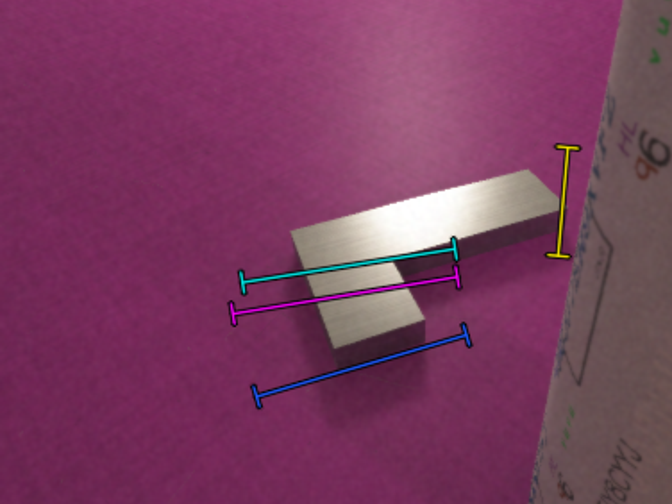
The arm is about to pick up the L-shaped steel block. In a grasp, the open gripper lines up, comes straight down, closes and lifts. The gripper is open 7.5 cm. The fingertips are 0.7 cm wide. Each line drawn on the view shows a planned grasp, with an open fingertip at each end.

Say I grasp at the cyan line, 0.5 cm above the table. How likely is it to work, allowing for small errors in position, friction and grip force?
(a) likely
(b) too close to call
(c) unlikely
c
